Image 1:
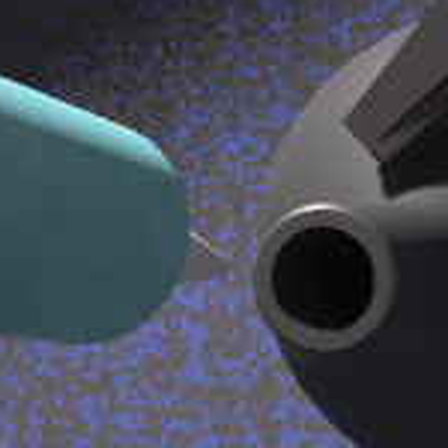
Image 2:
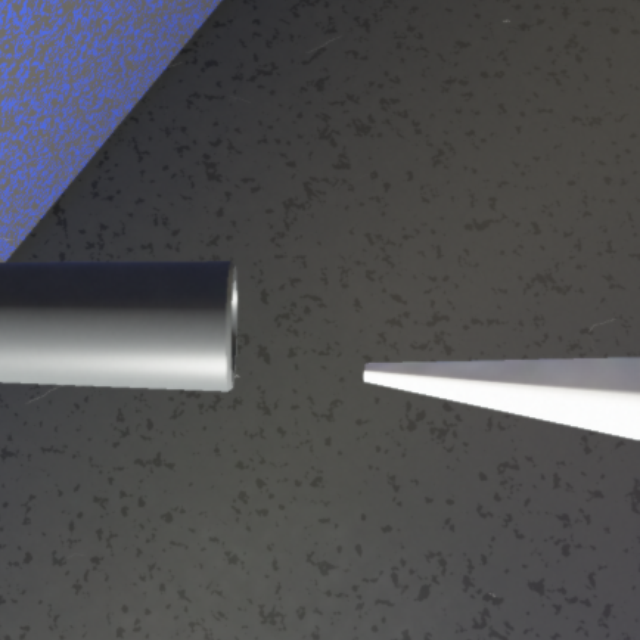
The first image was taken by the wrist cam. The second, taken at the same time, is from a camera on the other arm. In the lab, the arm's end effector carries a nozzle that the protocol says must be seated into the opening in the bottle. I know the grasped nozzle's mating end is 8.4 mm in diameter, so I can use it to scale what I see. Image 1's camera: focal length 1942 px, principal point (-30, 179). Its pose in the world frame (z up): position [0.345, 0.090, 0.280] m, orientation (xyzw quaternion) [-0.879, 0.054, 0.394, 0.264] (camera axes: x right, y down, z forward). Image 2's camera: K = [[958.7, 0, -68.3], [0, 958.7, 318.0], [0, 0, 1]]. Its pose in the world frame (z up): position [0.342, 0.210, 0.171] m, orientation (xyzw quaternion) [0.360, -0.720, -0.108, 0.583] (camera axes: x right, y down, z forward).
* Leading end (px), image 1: (219, 267)
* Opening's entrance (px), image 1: (322, 279)
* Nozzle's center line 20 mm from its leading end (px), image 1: (128, 243)
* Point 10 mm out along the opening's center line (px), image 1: (281, 286)
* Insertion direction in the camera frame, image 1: [0.48, 0.00, 0.88]
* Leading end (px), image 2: (364, 372)
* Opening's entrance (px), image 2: (234, 326)
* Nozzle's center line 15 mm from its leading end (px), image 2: (552, 389)
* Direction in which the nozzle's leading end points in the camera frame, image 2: [-0.89, -0.08, 0.46]
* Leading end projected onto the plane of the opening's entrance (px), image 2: (234, 367)
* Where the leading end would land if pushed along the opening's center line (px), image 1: (270, 261)

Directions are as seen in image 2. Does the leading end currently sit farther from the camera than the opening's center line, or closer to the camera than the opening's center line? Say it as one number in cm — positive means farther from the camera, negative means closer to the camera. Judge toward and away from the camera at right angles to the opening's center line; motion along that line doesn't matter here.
0.25

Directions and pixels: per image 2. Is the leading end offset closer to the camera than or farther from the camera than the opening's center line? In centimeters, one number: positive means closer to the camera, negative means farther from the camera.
-0.25

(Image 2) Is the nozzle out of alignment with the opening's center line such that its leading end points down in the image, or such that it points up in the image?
Up

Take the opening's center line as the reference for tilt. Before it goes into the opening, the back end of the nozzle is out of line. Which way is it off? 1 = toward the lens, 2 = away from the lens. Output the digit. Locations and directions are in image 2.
1

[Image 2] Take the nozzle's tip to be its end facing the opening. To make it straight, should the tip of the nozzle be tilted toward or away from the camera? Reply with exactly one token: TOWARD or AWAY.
TOWARD
